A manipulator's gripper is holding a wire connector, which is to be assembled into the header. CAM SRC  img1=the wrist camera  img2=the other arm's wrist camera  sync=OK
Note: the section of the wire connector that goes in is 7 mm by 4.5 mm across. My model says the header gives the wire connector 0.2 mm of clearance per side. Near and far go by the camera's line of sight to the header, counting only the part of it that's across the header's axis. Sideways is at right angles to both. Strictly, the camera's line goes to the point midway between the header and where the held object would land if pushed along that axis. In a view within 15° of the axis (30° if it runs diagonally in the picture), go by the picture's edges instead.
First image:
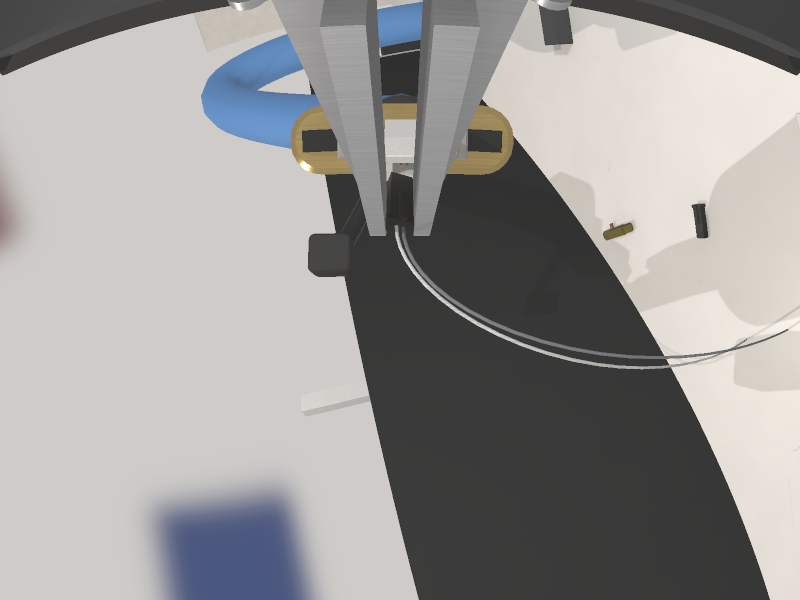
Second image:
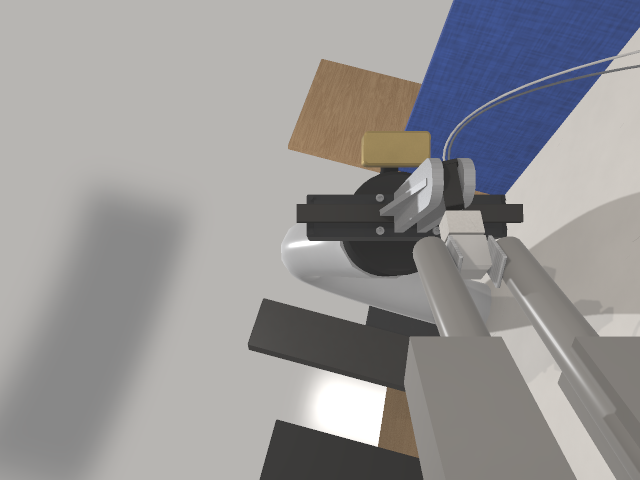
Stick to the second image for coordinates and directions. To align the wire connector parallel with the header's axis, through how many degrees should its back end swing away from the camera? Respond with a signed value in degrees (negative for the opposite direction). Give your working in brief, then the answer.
Tip at (455, 208)
20 mm back along its center line: (447, 167)
If it were straight, that would be at (447, 167)
The difference has a component of 0.2 px away from the camera
At about 1.52 px/mm, that's 0.2 / 1.52 = 0.1 mm
Its back end leans asin(0.1 / 20) = 0° that way
Answer: 0
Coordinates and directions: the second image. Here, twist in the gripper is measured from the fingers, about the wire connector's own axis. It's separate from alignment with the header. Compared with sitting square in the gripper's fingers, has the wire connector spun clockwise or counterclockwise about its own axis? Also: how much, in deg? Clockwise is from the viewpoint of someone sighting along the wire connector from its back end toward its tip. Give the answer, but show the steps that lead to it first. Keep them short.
Across its tip, its midline runs from (445, 209) to (464, 206)
Square in the fingers, that would run from (446, 208) to (464, 208)
So it's rolled about 19° clockwise
Answer: clockwise, 19°
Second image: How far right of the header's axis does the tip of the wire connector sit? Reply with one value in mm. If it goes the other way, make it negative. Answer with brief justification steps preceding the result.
Tip at (455, 208), header at (458, 217)
Gap along the axis ≈ 3.2 mm
Pushed straight in, it lands at (456, 215)
Its miss has a component of 2.0 px left
Scale that way ≈ 2.76 px/mm
Offset = 2.0 / 2.76 = 0.7 mm
Answer: -0.7
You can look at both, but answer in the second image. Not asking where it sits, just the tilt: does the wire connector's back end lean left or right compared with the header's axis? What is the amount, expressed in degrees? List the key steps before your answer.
Tip at (455, 208)
20 mm back along its center line: (447, 167)
If it were straight, that would be at (447, 167)
The difference has a component of 0.2 px left
At about 2.58 px/mm, that's 0.2 / 2.58 = 0.1 mm
Its back end leans asin(0.1 / 20) = 0° that way
Answer: 0°
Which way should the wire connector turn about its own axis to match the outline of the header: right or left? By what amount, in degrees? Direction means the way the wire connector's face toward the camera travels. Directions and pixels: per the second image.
right, 19°
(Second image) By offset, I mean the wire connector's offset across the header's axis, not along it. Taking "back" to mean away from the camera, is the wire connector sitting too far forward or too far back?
too far forward
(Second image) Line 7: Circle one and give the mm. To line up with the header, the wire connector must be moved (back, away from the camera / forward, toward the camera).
Back, away from the camera, 2.0 mm
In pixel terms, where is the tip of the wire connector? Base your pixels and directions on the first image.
(399, 179)
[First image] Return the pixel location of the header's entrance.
(404, 169)
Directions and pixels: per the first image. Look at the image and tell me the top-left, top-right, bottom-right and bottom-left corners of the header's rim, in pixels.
(392, 163), (415, 163), (415, 175), (392, 175)
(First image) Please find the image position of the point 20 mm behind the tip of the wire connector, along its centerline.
(399, 222)
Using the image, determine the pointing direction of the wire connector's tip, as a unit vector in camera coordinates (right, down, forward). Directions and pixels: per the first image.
[0.00, -0.81, 0.59]
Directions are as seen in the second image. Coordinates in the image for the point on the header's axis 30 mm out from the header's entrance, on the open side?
(447, 157)
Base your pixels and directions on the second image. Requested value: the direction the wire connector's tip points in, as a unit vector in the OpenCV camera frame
[0.00, 0.86, -0.50]
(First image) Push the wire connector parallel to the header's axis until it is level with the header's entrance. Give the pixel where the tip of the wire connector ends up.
(399, 173)
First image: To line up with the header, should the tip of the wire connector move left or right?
right
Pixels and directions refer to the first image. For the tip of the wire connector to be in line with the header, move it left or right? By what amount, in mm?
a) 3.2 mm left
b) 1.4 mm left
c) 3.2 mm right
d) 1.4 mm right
d
